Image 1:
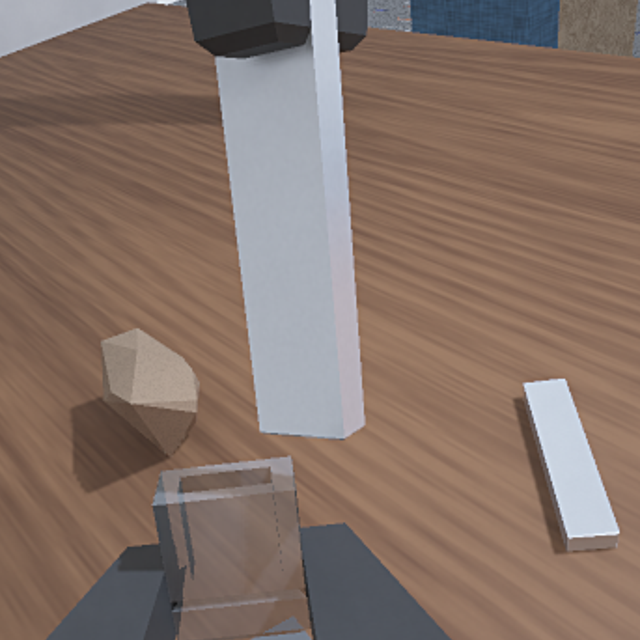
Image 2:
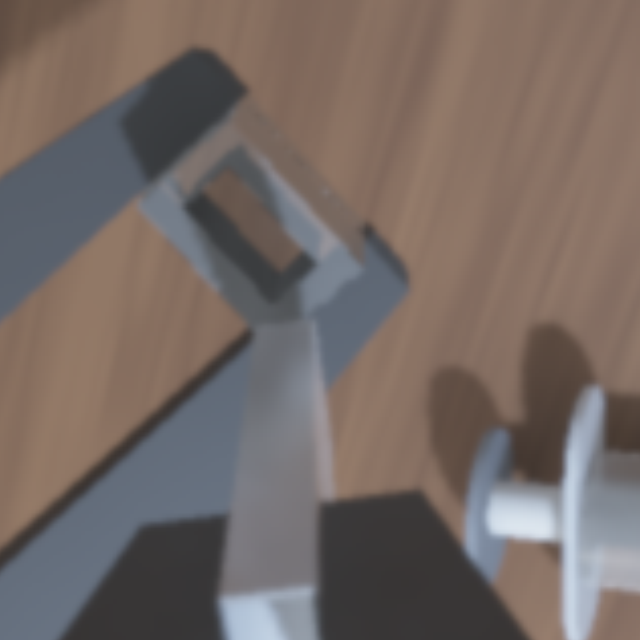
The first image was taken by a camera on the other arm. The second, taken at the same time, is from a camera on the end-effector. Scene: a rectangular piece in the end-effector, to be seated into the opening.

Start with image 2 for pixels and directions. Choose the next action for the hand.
Turn the rectangular piece 34° counterclockwise, as seen from its back end. Move the rectangular piece 4.6 mm left and 13.1 mm up in the image. Then guide it straight in.
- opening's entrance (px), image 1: (225, 479)
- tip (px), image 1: (312, 430)
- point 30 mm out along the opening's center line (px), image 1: (194, 265)
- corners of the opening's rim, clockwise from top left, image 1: (180, 476), (270, 466), (271, 483), (177, 493)
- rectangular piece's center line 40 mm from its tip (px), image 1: (280, 98)
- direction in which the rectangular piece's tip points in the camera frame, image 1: [0.12, 0.92, 0.37]
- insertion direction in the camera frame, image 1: [0.11, 0.91, 0.41]
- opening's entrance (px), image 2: (250, 236)
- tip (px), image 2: (294, 384)
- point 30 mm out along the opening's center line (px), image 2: (227, 313)
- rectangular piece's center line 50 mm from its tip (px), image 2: (286, 573)
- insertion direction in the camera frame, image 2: [0.03, -0.30, 0.95]
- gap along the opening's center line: 7.7 mm
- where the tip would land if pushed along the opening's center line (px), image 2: (297, 362)
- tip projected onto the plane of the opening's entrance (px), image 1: (317, 484)
